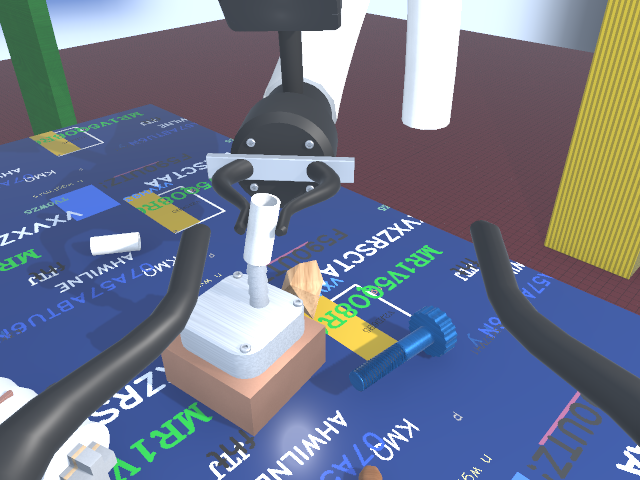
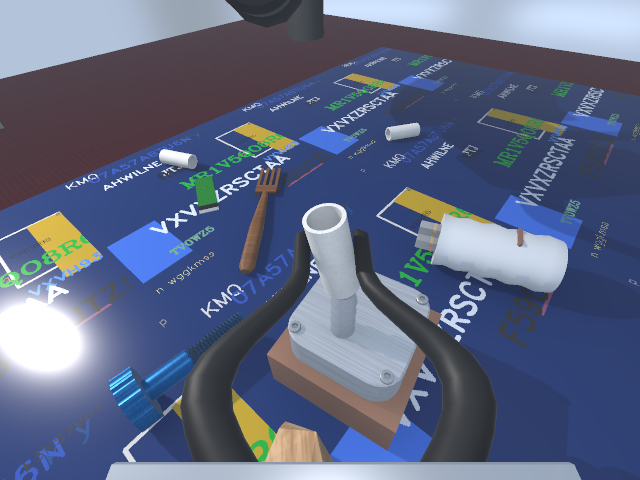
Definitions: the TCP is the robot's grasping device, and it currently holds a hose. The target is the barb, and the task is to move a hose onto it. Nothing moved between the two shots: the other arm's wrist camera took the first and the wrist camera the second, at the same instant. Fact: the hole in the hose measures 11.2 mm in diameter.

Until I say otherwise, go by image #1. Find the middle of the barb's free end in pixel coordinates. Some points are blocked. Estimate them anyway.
[256, 260]

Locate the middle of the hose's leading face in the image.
[257, 258]

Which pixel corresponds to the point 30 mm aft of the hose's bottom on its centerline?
[264, 208]

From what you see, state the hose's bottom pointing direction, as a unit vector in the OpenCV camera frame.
[-0.18, 0.82, 0.54]

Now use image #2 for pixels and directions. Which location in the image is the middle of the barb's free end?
[344, 290]

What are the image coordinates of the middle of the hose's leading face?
[342, 284]

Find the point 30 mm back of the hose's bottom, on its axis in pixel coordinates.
[326, 227]

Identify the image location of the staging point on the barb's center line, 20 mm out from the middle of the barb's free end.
[346, 255]

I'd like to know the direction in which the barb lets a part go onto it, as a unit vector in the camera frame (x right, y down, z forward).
[0.02, 0.71, 0.70]

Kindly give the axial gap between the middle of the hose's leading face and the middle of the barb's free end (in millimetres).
2 mm

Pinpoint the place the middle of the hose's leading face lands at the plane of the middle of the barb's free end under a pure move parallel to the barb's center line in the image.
[341, 288]

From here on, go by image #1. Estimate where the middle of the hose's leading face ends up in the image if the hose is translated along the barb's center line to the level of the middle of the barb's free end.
[257, 262]

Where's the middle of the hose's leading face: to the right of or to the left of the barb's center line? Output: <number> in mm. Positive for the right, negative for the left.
1

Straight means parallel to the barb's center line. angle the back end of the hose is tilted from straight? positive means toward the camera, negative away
+2.1°

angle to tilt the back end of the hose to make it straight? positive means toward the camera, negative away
-2.1°

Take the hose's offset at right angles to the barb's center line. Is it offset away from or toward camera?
Toward

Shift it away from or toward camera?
Away

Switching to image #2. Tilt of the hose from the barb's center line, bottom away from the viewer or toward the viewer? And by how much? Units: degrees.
Away, 1.2°
